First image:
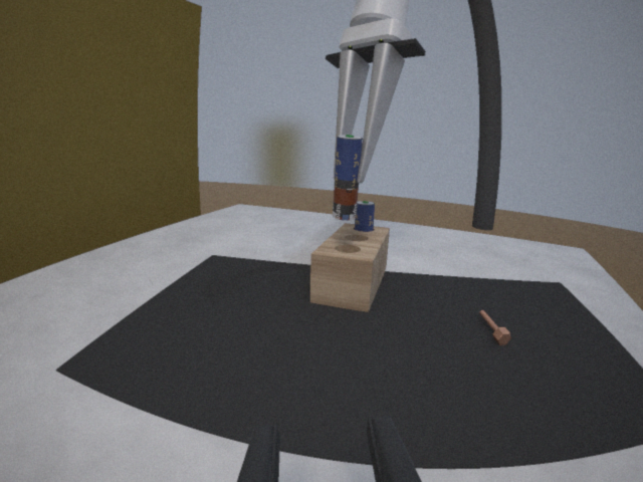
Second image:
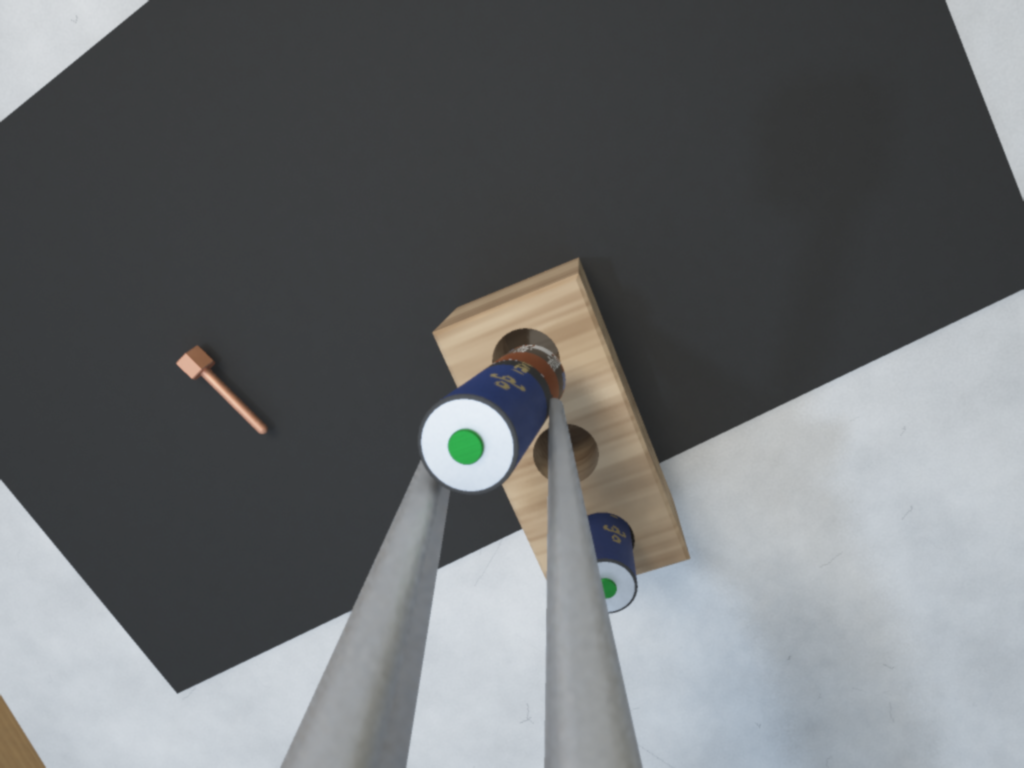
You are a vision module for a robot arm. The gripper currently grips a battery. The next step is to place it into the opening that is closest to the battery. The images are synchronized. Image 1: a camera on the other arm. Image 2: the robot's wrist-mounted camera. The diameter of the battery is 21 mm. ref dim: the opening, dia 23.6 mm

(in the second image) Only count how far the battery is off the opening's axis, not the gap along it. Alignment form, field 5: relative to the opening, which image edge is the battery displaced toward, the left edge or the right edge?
Right edge
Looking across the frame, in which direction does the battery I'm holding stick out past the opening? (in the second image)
To the right.
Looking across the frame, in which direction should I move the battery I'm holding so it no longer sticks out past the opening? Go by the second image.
To the left.
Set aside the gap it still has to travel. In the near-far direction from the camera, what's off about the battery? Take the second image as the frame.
It's too near the camera.
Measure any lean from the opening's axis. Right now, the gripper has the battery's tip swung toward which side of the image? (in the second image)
Right
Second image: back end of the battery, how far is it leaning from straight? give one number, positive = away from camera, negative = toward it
-4°
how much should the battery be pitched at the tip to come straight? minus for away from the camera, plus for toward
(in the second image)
+4°
